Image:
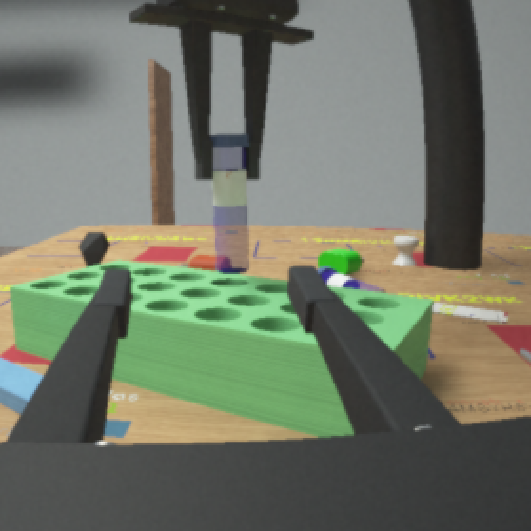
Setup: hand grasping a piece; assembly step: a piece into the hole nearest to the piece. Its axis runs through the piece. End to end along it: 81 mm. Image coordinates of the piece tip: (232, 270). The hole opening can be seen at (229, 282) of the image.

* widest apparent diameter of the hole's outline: 38 px
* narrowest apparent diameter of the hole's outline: 9 px
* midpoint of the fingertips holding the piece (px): (227, 179)
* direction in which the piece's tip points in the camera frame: [0.06, 0.96, 0.27]
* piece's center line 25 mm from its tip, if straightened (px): (232, 229)
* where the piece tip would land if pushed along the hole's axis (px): (232, 283)
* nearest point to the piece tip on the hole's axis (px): (229, 269)
